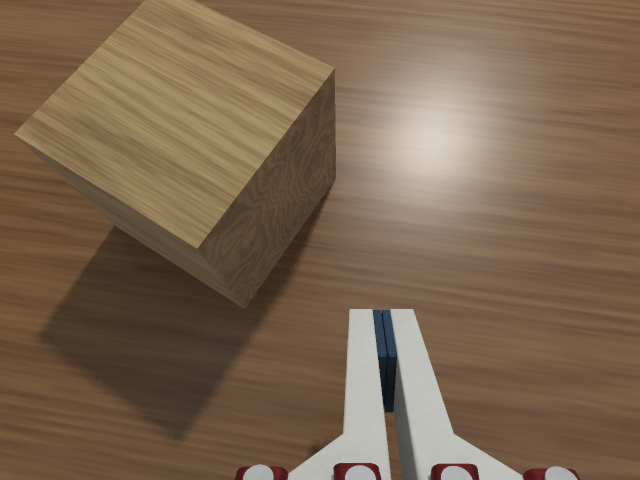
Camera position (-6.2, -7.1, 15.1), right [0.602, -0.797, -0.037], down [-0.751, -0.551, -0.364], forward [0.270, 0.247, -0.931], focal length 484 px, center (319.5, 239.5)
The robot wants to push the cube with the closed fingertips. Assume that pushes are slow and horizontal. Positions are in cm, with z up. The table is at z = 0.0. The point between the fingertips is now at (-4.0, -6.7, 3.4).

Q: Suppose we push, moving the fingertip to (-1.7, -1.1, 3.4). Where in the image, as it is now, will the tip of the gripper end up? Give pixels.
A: (262, 152)

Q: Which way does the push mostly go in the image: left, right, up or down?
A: up

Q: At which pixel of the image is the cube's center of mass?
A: (206, 160)

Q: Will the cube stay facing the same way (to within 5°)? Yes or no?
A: No
